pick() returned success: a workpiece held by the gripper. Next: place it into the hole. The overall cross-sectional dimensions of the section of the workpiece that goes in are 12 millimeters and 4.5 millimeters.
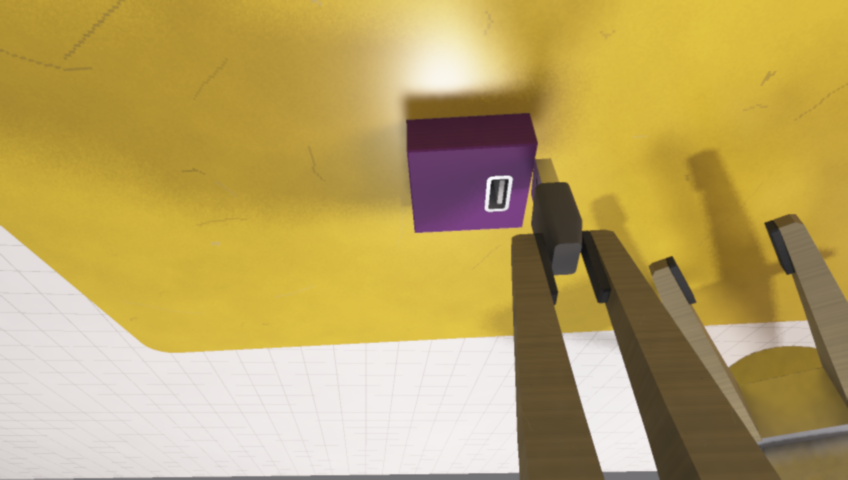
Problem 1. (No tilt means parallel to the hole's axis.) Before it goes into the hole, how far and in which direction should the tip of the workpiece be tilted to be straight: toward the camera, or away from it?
8° toward the camera

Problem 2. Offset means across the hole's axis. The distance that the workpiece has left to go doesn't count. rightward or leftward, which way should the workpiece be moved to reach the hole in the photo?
leftward

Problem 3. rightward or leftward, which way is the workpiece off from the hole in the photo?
rightward

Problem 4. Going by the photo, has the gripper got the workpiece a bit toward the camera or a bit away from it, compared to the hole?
A bit toward the camera, 5.9 mm.

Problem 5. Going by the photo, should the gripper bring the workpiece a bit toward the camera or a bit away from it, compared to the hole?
A bit away from the camera, 5.9 mm.

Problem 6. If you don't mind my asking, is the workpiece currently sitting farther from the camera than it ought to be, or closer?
closer
